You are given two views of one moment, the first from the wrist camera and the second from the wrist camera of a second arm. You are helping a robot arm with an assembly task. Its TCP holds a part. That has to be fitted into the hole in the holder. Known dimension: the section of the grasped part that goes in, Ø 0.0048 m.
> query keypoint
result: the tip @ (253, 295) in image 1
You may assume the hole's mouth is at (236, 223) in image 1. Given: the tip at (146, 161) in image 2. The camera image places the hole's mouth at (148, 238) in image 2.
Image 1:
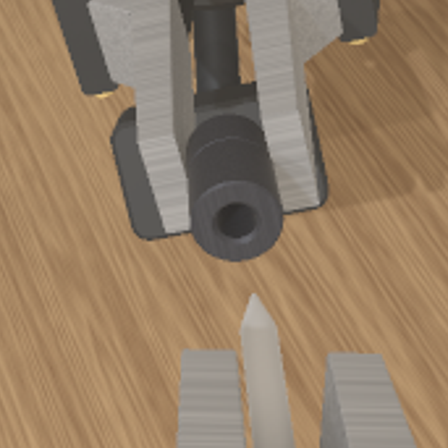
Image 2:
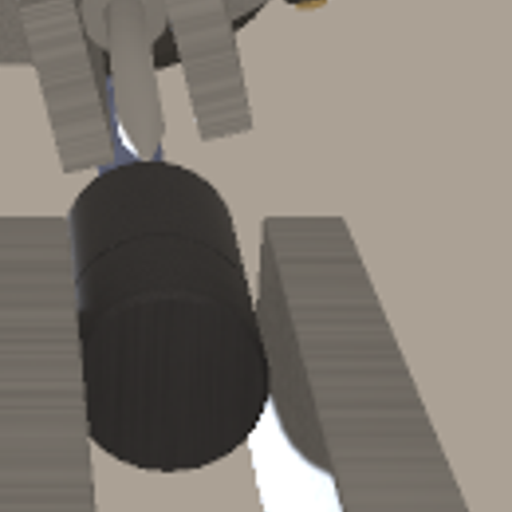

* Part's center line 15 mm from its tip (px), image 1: (264, 372)
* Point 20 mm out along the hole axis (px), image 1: (246, 297)
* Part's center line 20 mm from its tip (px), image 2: (134, 76)
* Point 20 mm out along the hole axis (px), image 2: (135, 146)
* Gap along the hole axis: 25 mm
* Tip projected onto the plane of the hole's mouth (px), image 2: (164, 280)
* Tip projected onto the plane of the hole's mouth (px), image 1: (240, 200)
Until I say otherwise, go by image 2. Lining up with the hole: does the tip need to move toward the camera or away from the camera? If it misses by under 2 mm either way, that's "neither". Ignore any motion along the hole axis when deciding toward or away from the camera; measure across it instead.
Toward
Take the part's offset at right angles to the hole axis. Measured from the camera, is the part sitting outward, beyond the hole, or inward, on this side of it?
Outward
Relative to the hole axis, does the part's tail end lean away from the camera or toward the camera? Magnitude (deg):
4° toward
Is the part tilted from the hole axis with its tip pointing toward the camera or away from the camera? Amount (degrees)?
4° away
